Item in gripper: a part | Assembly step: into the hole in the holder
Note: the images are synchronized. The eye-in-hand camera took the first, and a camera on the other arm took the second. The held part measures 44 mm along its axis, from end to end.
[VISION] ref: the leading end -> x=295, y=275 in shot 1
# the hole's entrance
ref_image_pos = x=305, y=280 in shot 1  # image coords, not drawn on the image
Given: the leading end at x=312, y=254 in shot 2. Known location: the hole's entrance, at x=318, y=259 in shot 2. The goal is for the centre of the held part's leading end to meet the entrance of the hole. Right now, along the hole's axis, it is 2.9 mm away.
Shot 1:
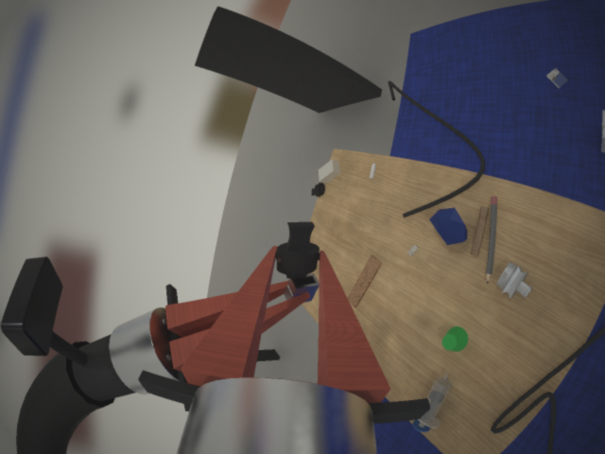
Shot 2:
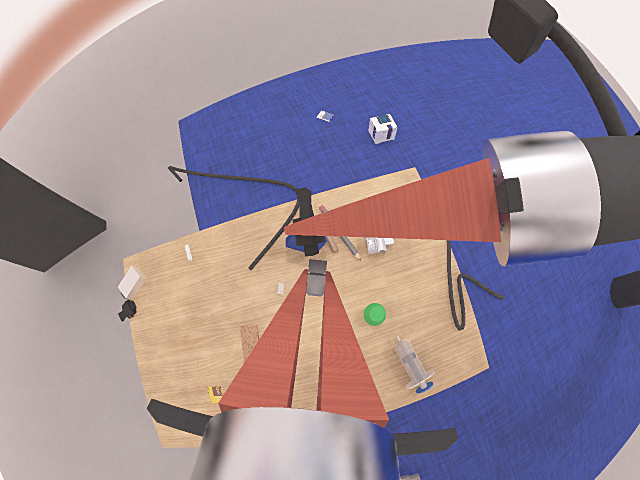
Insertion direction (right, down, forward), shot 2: [-0.10, 0.99, -0.07]
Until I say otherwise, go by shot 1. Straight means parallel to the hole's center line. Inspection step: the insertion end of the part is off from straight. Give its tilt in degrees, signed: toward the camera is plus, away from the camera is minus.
7°
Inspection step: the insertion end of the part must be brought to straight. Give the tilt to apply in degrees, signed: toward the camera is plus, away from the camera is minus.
-7°
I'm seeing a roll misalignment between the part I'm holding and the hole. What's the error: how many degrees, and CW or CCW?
12° CW
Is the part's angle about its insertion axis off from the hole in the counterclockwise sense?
No.
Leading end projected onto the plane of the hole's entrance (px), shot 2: x=311, y=259
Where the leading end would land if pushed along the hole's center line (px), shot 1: x=294, y=277
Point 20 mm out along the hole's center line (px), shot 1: x=312, y=263
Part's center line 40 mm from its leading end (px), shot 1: x=300, y=229
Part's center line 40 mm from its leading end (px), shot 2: x=304, y=195
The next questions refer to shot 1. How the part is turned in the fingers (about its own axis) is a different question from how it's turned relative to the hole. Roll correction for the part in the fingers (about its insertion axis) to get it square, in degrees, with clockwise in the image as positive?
16°
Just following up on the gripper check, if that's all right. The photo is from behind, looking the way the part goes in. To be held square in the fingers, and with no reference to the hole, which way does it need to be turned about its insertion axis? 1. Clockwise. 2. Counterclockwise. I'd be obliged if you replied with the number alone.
1
